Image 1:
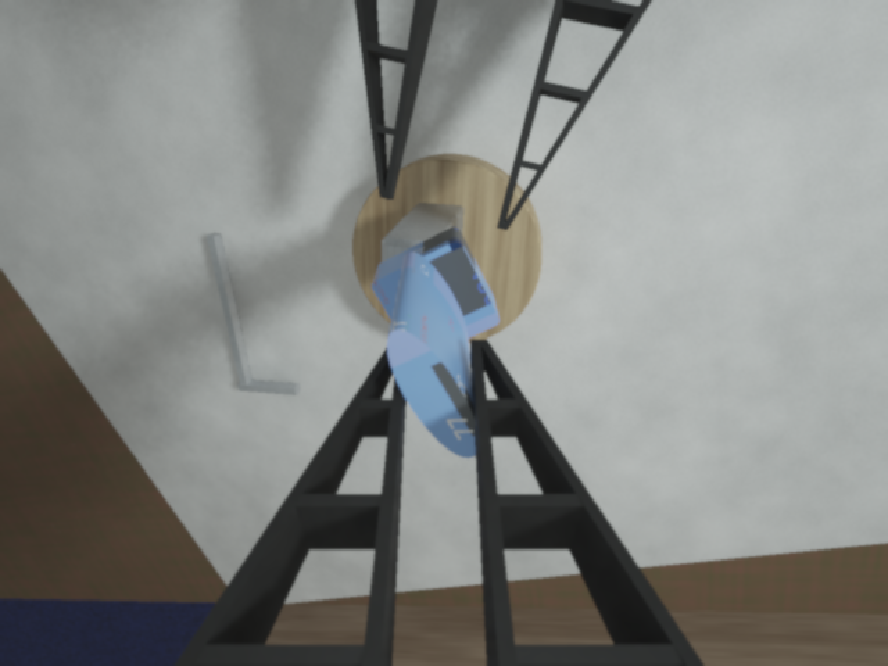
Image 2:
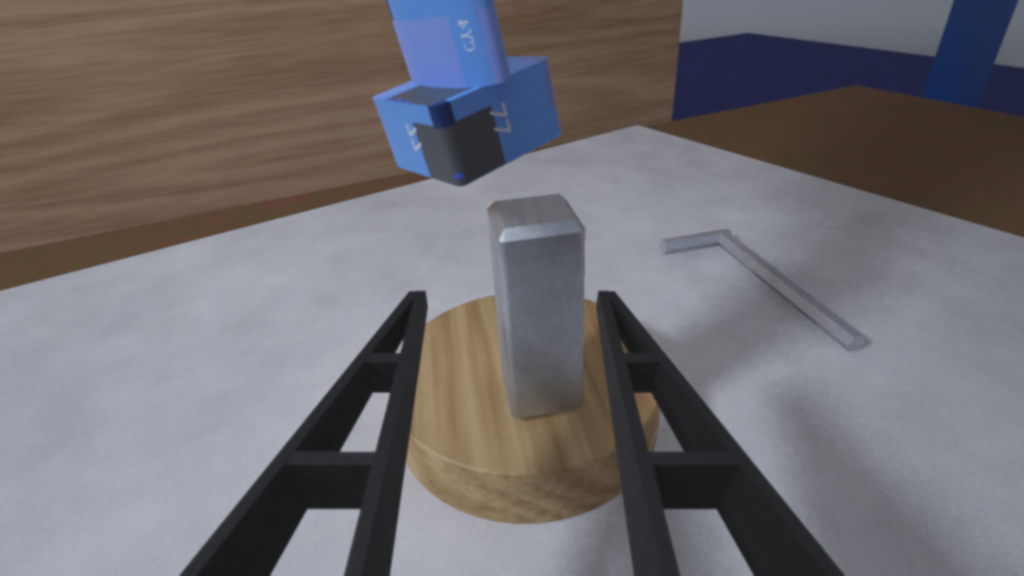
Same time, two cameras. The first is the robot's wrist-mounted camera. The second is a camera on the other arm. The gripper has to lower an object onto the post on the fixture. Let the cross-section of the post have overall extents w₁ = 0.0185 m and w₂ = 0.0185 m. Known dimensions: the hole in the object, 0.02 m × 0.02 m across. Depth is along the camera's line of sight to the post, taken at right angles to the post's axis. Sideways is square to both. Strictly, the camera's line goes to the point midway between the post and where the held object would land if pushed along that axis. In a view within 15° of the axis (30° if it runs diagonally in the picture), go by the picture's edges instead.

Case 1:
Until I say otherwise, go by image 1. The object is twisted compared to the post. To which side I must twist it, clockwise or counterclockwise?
Clockwise
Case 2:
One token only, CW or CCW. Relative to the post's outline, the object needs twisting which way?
CW
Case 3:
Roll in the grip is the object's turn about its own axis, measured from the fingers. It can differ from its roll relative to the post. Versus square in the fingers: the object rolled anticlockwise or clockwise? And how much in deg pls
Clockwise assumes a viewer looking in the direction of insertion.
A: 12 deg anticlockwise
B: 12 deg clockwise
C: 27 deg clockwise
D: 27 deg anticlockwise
D
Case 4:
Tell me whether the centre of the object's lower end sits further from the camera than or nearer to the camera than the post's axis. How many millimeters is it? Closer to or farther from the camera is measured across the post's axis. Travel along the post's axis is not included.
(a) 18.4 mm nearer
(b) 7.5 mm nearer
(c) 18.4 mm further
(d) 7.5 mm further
b
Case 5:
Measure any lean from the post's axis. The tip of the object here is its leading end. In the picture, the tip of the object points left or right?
left
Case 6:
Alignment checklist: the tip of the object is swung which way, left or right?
left
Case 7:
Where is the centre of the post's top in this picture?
(409, 271)
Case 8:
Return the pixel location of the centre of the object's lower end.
(436, 283)
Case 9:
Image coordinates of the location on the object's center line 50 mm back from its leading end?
(435, 380)
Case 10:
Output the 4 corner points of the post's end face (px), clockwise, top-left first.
(385, 245), (434, 249), (433, 296), (386, 291)
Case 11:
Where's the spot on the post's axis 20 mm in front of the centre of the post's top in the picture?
(392, 295)
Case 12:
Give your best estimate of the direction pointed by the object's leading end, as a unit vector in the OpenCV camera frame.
[0.00, -0.45, 0.89]
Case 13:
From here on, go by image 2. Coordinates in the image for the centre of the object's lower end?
(477, 151)
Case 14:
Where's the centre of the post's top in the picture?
(533, 209)
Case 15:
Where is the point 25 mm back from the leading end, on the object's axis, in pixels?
(437, 10)
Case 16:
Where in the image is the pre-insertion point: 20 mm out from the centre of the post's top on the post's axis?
(529, 115)
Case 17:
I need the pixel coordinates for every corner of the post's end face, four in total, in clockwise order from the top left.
(494, 200), (559, 192), (576, 219), (504, 228)
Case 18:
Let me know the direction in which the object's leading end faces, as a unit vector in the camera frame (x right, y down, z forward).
[0.23, 0.81, 0.54]
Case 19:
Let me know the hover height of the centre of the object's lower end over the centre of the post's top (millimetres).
14.9 mm
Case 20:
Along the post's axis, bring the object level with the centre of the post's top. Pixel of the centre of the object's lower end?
(483, 221)
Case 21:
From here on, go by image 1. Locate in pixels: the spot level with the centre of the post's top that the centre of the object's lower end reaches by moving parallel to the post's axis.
(445, 266)
